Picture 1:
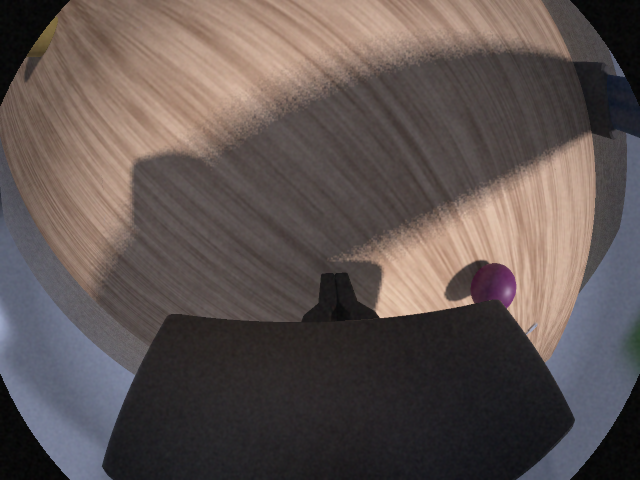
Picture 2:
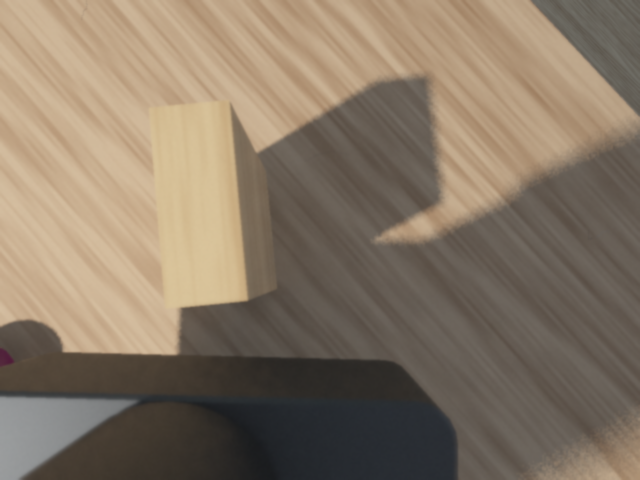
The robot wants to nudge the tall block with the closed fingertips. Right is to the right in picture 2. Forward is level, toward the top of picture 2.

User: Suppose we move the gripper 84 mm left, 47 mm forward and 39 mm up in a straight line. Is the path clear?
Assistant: No.
